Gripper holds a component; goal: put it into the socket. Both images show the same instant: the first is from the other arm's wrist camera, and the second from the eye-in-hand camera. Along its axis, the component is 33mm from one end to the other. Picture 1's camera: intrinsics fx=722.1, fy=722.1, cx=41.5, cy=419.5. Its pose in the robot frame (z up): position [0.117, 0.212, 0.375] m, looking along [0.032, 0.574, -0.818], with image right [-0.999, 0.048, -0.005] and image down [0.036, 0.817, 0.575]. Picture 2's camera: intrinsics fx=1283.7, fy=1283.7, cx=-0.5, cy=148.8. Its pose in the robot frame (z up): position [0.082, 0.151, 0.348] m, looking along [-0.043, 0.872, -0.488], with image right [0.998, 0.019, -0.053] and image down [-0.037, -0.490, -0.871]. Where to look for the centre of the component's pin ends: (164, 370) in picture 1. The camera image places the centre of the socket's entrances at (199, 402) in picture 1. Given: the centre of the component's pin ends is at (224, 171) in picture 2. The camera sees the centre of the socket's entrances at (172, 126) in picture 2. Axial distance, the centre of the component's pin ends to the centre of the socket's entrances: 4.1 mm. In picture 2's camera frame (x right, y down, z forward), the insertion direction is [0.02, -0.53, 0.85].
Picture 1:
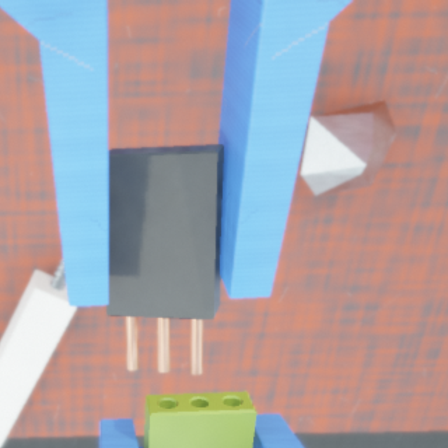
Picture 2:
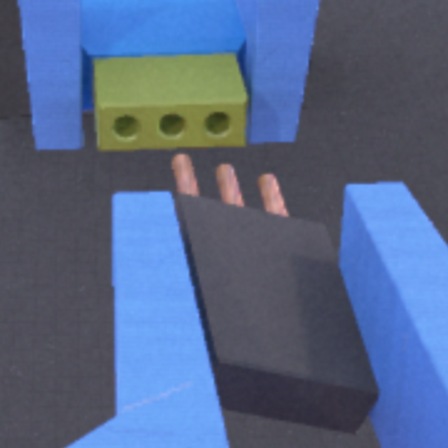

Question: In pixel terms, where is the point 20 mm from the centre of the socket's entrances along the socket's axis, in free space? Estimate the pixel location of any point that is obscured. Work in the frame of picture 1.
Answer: (209, 282)
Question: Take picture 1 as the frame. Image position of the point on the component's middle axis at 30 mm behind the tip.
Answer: (161, 175)
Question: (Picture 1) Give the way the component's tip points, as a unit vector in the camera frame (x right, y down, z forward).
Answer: [0.09, 0.88, 0.46]
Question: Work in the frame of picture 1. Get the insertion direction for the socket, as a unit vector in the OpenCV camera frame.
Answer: [0.05, 0.85, 0.53]
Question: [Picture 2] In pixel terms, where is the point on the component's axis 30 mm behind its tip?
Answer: (280, 371)
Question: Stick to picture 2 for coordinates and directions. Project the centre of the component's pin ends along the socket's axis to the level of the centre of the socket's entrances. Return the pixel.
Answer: (219, 151)
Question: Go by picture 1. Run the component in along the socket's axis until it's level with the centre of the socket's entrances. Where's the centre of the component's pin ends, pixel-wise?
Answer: (162, 392)
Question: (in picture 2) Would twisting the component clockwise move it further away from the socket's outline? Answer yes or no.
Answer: Yes
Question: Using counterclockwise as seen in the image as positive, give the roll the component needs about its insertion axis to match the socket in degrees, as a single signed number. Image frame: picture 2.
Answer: 19.7
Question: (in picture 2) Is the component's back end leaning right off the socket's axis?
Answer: Yes
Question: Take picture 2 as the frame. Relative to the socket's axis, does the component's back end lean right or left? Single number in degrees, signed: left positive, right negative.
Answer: -1.6
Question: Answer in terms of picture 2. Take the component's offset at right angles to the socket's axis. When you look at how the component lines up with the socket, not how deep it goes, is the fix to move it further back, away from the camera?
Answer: No
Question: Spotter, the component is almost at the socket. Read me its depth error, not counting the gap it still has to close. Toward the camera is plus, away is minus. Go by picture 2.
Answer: -4.5 mm
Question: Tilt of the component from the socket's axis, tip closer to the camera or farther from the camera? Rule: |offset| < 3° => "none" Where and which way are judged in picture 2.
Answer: Closer
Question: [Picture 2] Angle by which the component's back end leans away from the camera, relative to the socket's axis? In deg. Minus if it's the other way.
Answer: 4.8
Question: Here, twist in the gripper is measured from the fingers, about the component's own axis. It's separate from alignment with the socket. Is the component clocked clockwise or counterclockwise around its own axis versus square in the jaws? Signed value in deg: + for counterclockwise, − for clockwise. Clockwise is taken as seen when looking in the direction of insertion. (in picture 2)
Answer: -19.7
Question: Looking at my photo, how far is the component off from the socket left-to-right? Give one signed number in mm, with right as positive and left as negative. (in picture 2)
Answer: +4.6 mm
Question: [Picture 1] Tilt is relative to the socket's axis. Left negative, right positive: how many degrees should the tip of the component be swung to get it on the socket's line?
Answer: -3.2°
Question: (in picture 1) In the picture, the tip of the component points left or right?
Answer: right
